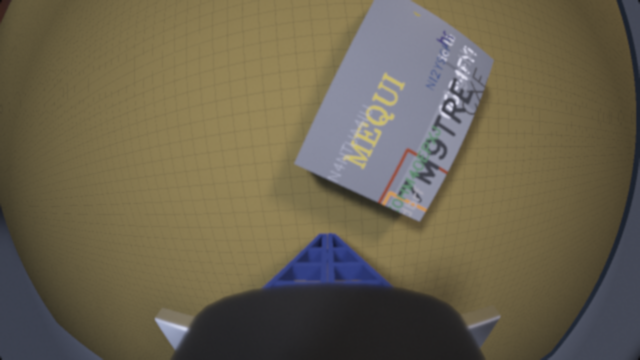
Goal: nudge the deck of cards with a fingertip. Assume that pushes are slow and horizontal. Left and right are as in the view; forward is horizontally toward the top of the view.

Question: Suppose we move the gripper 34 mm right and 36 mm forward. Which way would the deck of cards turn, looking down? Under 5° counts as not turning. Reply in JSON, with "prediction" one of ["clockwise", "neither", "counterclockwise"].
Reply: {"prediction": "counterclockwise"}
